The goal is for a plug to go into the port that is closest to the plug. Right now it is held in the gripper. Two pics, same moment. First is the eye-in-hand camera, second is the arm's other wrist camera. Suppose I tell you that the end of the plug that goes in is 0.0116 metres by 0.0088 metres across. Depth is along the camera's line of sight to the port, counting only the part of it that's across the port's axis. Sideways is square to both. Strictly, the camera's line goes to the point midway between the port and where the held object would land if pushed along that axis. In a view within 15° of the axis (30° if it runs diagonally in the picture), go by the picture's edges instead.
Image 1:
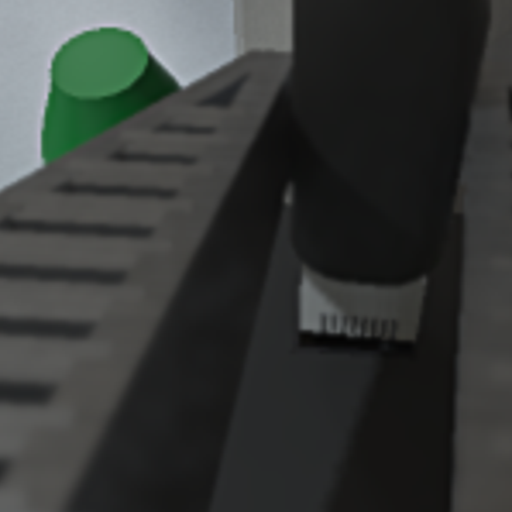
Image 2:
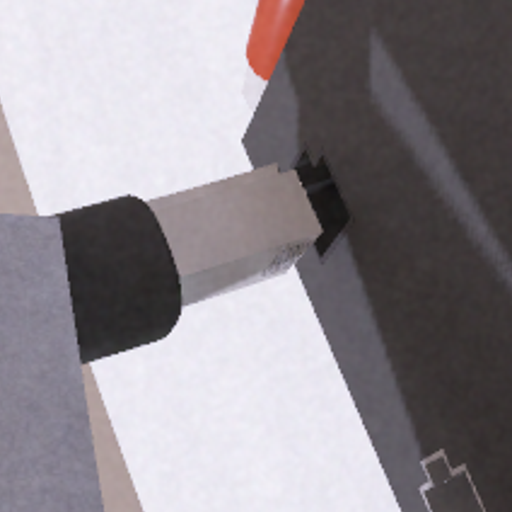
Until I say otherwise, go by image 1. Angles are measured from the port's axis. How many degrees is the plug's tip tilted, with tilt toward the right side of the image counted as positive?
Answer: -5.0°

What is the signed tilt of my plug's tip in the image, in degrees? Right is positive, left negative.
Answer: -5.0°

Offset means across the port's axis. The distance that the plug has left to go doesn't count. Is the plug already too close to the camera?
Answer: Yes
